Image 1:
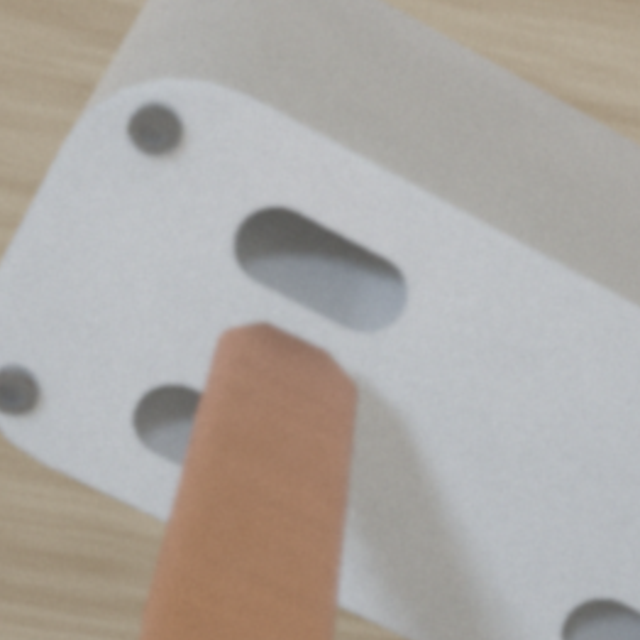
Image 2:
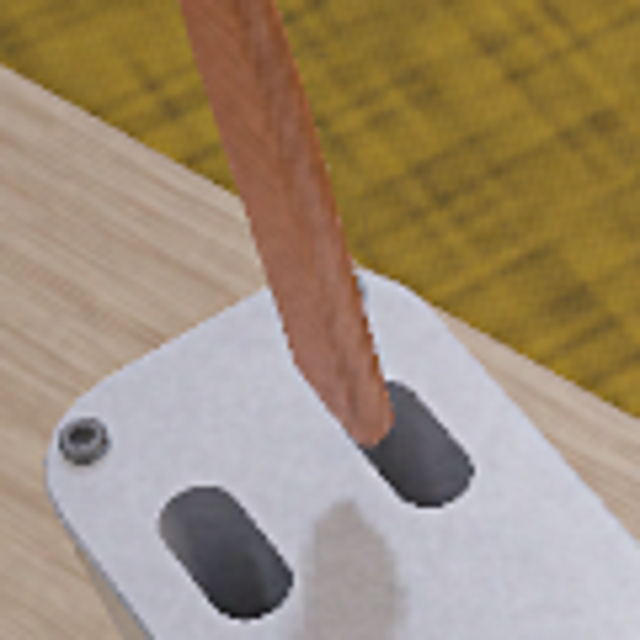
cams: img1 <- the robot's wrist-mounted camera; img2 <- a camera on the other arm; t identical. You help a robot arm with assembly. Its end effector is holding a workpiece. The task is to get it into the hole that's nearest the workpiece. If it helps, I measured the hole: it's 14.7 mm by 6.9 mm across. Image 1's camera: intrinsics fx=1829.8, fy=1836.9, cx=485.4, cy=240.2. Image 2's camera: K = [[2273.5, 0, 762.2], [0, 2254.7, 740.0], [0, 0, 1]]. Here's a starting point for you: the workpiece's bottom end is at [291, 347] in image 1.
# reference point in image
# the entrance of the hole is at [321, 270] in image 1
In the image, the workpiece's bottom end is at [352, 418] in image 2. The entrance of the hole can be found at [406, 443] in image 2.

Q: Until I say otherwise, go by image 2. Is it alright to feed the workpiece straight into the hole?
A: No. Move the workpiece 3.6 mm to the right and 1.4 mm away from the viewer. Then slide it straight in.
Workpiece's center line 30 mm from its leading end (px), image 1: [252, 562]
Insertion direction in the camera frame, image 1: [-0.02, -0.38, 0.93]
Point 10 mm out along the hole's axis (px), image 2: [386, 370]
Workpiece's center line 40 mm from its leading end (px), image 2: [243, 54]
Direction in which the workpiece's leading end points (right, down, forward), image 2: [0.02, 0.47, 0.88]
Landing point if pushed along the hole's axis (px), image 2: [367, 467]
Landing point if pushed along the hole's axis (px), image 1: [298, 309]
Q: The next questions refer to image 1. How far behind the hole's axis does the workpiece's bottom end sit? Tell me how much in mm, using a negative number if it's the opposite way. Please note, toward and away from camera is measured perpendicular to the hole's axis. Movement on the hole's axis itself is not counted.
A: 3.7
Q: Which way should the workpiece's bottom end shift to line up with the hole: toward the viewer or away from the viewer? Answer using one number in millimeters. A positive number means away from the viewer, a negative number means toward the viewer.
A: -3.7
